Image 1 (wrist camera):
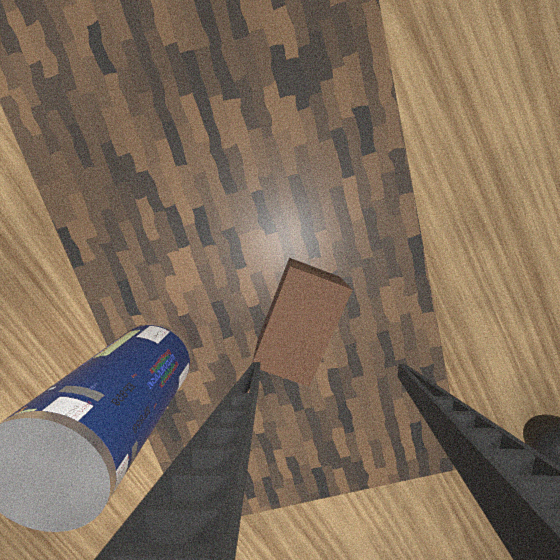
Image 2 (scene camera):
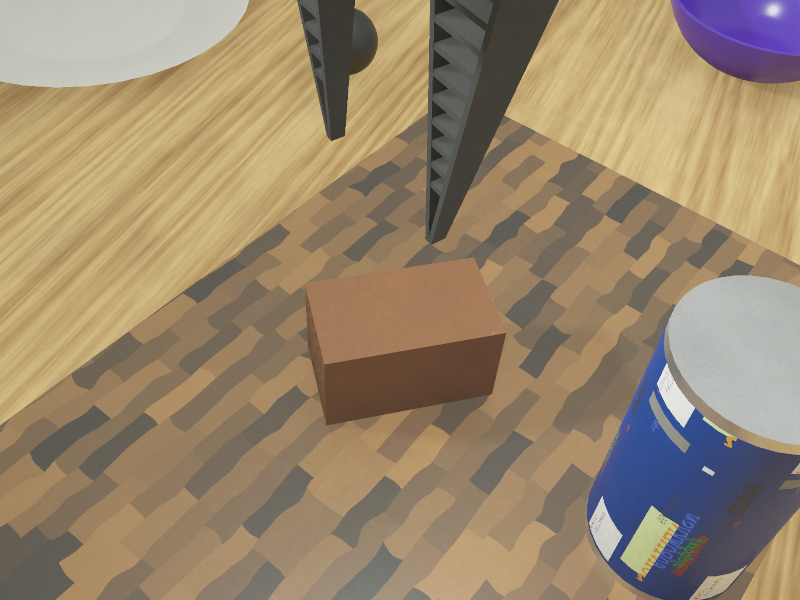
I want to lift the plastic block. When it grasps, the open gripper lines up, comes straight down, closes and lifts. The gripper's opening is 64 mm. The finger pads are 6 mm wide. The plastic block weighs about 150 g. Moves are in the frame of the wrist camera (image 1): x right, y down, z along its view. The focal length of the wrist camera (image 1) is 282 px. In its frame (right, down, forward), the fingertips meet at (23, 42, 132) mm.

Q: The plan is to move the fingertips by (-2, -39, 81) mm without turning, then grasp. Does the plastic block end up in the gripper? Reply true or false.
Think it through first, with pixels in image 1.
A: Open fingertips: (265, 282) and (350, 283)
Their height above the table: 25 mm
Way in: clear.
The fingers overlap it by 21 mm from their tips.
Width at the pads: 49 mm
Once gripped, the pads press on it about 10° from head-on.
Weight: about 150 g
Center of mass: (298, 318), 33 mm horizontally from the middle of where it's gripped
The pads can hold that.
Answer: true

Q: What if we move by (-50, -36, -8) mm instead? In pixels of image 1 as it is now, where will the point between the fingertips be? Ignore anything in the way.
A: (217, 292)

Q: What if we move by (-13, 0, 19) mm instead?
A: (298, 358)

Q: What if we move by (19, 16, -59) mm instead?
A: (443, 505)

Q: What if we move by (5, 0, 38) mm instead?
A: (325, 349)
